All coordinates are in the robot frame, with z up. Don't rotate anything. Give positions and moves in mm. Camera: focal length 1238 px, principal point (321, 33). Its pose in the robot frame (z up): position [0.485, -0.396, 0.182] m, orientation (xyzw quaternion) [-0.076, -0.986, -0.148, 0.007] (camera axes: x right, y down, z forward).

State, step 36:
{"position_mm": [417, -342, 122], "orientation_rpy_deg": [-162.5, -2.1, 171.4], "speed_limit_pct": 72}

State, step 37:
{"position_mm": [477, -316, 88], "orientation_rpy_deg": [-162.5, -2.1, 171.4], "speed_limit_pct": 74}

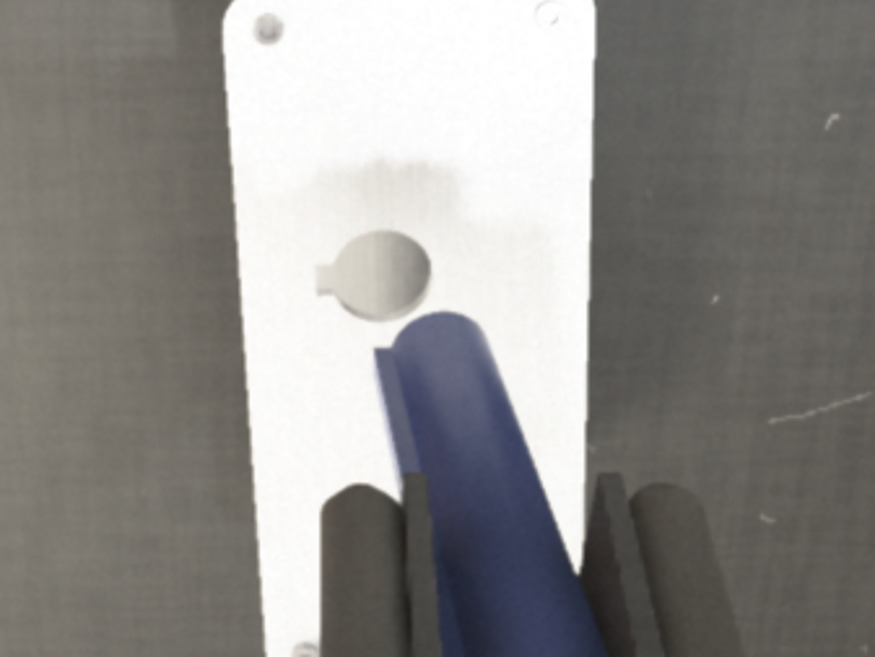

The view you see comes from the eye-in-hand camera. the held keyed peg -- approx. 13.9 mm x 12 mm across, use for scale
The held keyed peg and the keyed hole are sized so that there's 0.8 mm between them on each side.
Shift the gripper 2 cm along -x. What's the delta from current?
[-20, 0, 0]
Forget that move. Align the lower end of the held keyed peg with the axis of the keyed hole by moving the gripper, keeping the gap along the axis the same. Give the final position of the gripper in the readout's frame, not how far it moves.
[482, -316, 88]
